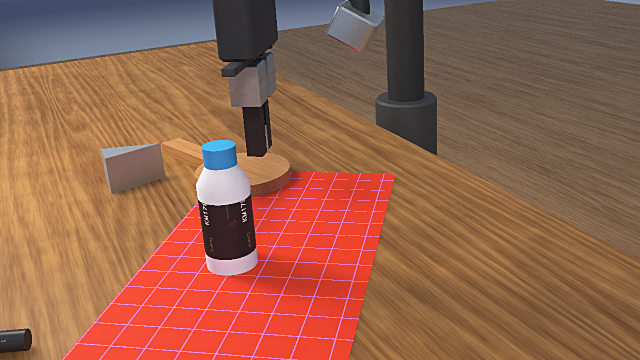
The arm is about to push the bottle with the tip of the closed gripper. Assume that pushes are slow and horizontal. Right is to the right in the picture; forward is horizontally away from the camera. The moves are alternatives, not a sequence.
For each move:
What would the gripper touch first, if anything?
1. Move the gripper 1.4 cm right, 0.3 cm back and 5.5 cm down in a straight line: Nothing
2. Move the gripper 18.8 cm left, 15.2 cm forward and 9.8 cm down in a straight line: The bottle
